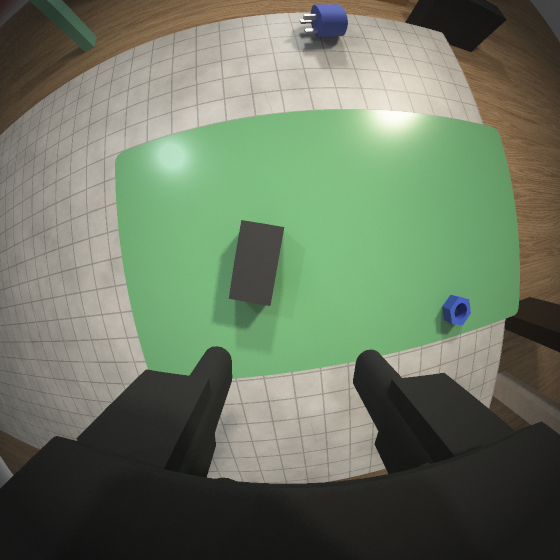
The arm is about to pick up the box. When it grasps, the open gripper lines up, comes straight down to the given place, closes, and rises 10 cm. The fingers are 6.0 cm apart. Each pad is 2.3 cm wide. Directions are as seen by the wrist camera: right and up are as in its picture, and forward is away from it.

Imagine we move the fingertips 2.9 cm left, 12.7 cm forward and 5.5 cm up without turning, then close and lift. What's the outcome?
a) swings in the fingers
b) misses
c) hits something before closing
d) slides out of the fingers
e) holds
e

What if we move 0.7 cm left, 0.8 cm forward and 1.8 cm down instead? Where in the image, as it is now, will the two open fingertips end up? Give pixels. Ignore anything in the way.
(224, 392) and (335, 395)

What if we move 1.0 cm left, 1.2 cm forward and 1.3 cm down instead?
(219, 381) and (327, 385)
